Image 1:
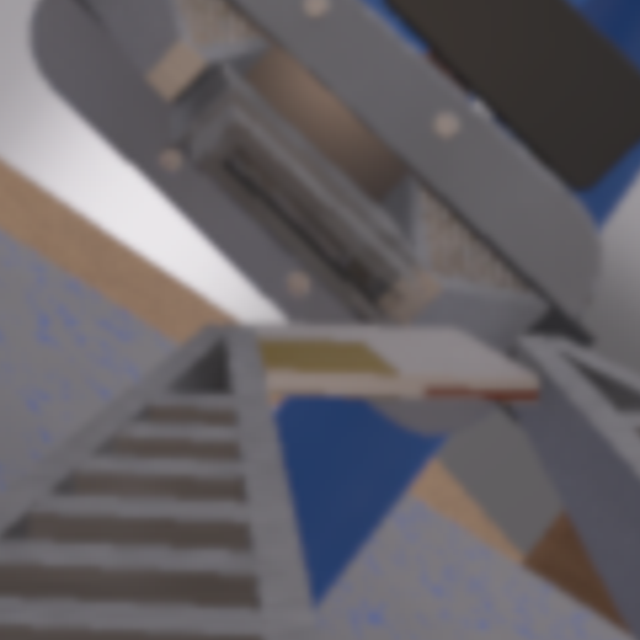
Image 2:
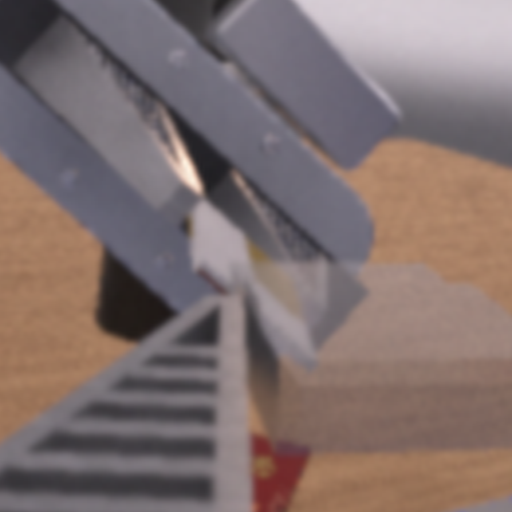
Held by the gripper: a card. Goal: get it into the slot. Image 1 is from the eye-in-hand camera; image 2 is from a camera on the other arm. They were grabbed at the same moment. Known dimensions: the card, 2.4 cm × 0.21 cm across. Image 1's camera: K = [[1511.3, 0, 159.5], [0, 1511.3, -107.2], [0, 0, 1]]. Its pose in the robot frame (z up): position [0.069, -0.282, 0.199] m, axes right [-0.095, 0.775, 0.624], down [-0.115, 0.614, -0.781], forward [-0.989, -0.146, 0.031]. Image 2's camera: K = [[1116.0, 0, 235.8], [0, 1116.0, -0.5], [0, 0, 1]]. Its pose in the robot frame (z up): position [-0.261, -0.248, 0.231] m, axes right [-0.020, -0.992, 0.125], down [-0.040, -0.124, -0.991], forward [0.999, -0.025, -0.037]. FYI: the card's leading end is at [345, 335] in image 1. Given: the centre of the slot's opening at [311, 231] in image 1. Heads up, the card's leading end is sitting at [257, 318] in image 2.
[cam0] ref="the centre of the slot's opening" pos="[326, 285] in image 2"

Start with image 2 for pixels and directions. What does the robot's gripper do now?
Swing the card's tail end 4 degrees to the left and 7 degrees toward the bottom of the picture, pivoting on its leading end. Roll it 41 degrees clockwise, as seen from its tail end. Shift the card 10 mm to the right and 5 mm toward the top of the picture. Then slide it straight in.
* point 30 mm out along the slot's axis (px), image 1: [343, 301]
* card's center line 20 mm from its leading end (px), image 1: [378, 364]
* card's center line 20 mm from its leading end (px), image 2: [244, 265]
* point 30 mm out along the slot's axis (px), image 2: [286, 235]
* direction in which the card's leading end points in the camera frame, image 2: [0.08, 0.16, -0.98]
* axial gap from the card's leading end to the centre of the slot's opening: 2 mm
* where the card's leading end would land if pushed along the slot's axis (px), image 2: [259, 322]
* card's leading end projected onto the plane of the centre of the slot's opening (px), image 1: [343, 330]
